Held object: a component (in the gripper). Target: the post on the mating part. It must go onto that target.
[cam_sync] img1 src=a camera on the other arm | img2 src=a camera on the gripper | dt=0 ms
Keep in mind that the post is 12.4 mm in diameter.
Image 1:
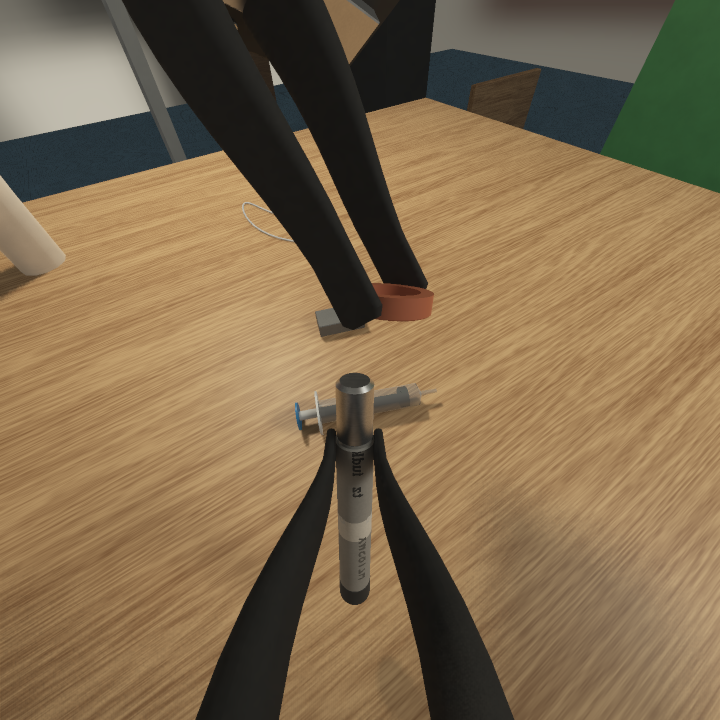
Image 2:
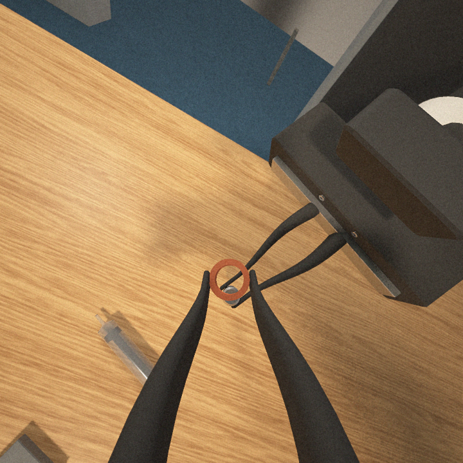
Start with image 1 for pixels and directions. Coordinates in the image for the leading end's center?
(388, 310)
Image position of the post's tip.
(354, 380)
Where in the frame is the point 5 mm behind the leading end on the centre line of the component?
(390, 291)
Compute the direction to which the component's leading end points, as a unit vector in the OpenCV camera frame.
[-0.06, 0.93, 0.36]
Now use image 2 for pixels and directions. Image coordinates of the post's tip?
(230, 296)
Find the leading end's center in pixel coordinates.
(230, 279)
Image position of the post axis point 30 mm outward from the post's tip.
(231, 299)
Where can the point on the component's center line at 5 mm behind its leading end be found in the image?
(229, 279)
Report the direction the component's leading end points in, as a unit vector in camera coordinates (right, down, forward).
[0.11, 0.25, 0.96]
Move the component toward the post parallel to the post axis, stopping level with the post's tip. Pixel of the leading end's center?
(230, 280)
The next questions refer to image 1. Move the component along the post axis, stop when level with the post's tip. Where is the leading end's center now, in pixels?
(384, 389)
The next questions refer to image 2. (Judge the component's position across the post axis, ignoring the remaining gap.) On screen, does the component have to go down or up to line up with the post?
Down
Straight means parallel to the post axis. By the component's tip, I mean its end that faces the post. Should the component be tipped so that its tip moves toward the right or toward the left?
Its tip should move toward the left.
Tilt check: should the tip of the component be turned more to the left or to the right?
left
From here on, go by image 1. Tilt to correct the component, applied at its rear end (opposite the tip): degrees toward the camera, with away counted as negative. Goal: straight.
5°
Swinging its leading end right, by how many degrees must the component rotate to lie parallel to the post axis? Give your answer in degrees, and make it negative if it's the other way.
3
